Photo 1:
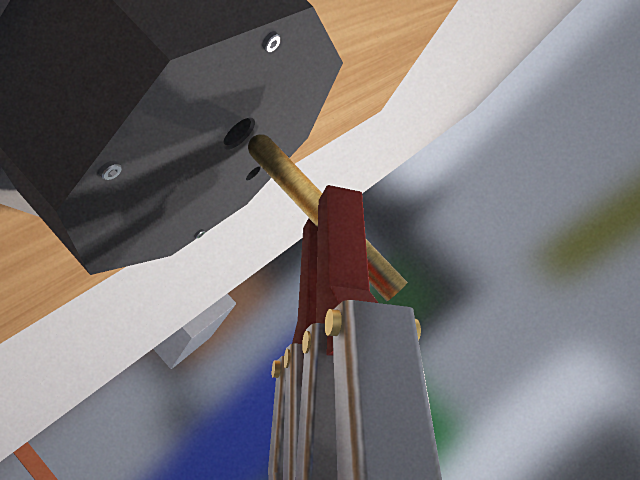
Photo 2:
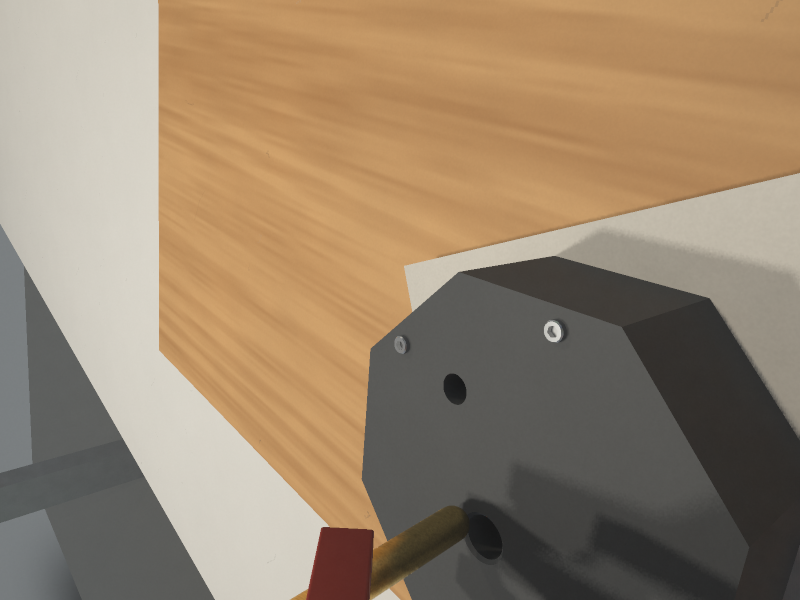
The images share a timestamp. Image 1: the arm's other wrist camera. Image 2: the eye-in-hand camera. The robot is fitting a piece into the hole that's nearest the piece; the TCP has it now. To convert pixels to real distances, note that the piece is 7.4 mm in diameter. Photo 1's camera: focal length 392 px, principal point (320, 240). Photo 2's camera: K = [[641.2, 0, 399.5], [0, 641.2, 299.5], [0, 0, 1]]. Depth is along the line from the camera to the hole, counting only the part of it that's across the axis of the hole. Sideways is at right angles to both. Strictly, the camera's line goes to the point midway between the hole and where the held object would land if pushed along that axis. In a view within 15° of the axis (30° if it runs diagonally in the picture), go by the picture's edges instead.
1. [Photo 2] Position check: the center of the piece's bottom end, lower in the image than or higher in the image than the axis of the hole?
Higher

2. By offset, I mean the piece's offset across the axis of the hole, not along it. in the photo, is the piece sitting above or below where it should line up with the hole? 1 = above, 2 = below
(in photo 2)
1

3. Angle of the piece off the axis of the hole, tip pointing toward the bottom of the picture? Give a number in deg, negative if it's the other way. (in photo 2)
-3

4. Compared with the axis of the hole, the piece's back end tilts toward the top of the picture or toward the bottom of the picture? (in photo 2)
Down

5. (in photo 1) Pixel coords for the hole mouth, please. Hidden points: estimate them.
(239, 133)

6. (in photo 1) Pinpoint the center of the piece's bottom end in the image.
(252, 138)

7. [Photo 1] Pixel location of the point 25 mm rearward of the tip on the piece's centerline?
(312, 201)

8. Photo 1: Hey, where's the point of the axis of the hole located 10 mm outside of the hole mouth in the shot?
(264, 160)

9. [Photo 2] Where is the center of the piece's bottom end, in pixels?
(463, 516)

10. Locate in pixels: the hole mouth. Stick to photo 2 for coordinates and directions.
(482, 538)

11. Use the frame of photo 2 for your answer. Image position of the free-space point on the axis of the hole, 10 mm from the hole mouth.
(448, 557)

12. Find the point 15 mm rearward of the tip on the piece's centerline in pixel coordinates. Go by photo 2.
(413, 548)

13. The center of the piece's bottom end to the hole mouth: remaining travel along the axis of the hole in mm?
1.5 mm

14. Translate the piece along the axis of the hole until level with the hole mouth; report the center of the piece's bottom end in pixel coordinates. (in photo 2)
(468, 514)

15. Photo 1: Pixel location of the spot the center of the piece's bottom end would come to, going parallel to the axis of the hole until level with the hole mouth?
(249, 135)

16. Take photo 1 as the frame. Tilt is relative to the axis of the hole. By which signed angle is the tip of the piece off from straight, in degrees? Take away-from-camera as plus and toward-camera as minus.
+3°

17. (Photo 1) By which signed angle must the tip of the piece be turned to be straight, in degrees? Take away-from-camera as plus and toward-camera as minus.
-3°
